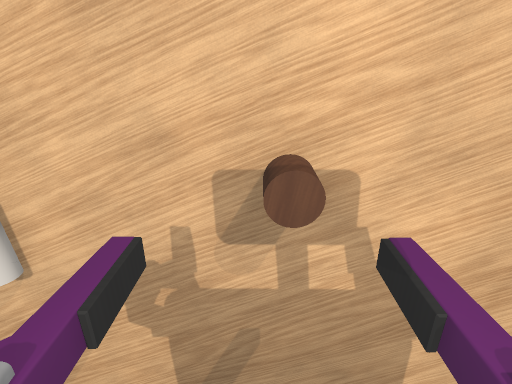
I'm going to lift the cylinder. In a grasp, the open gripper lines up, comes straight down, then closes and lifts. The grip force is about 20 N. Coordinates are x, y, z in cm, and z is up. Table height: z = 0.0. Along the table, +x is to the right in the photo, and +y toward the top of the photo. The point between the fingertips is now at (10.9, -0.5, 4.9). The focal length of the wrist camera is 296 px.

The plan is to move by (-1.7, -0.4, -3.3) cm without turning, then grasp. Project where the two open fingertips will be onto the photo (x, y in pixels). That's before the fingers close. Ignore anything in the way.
(133, 216) and (306, 216)

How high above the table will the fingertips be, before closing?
1.6 cm

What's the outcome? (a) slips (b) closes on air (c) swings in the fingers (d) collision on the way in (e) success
d
